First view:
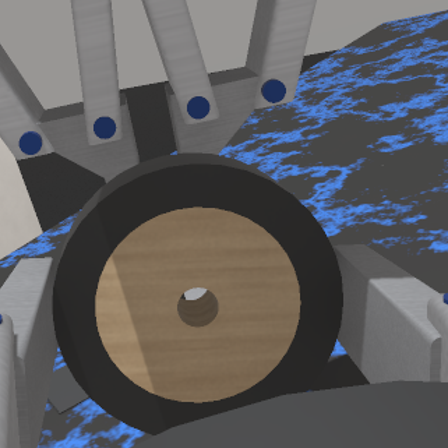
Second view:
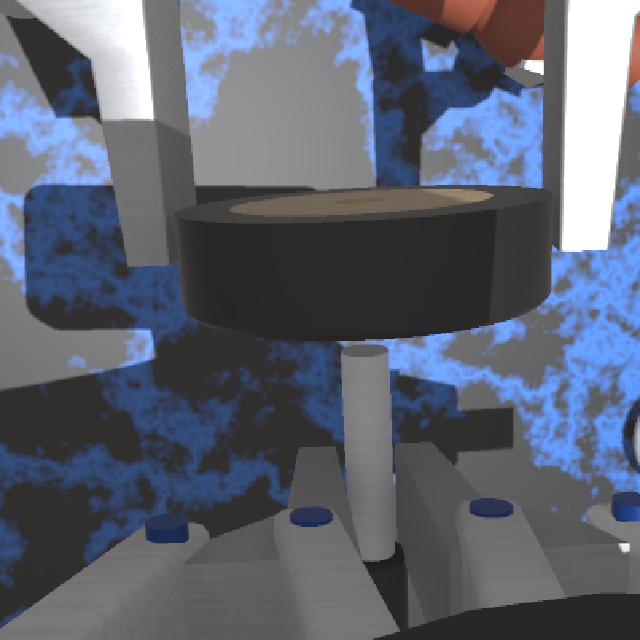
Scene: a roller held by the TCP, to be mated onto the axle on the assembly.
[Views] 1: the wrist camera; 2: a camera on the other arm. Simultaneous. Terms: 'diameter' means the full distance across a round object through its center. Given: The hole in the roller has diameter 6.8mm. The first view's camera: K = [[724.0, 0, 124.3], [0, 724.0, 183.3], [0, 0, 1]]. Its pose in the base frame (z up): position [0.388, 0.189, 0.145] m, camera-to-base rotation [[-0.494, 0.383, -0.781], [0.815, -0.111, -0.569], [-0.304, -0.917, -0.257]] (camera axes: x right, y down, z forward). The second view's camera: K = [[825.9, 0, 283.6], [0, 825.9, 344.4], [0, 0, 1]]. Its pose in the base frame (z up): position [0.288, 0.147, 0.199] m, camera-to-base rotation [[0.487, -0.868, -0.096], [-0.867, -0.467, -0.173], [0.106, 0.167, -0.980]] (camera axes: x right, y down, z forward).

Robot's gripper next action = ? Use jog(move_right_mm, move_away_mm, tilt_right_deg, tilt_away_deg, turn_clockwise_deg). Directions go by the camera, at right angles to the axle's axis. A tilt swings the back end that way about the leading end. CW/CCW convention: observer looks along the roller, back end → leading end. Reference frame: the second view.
jog(0.0, 0.0, 0, 0, 0)
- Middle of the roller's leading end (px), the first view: (190, 282)
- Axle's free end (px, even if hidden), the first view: (186, 270)
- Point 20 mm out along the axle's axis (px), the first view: (198, 307)
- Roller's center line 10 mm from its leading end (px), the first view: (196, 301)
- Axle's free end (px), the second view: (364, 350)
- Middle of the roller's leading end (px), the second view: (362, 297)
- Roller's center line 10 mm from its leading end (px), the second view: (359, 221)
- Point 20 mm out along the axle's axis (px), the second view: (359, 200)
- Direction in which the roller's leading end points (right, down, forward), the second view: [0.06, 0.97, 0.25]
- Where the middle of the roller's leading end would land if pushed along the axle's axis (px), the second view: (364, 350)
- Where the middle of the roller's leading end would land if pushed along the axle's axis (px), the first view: (186, 270)
